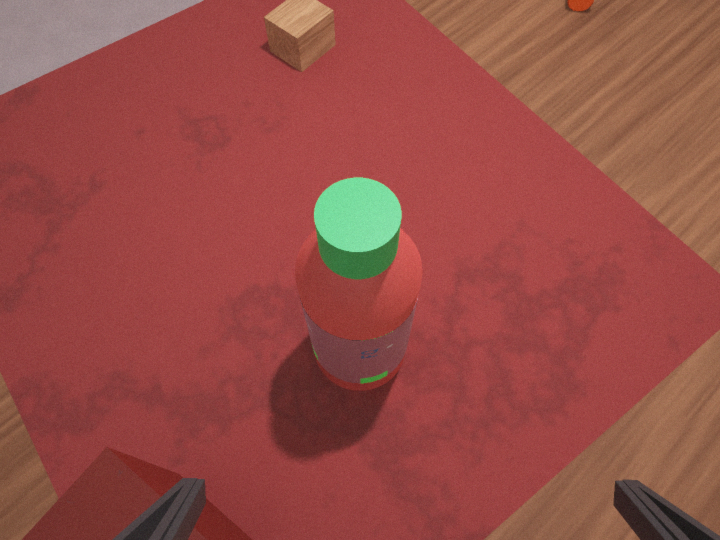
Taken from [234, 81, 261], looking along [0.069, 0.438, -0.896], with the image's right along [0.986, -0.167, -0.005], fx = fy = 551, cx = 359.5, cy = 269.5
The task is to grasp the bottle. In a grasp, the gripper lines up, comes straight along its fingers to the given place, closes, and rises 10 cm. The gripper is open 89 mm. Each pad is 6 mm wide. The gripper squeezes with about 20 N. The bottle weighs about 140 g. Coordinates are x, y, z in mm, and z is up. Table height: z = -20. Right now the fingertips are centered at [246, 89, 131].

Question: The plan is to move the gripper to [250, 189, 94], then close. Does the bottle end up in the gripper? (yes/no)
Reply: yes

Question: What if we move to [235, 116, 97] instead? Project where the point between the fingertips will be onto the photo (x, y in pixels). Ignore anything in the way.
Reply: [343, 410]
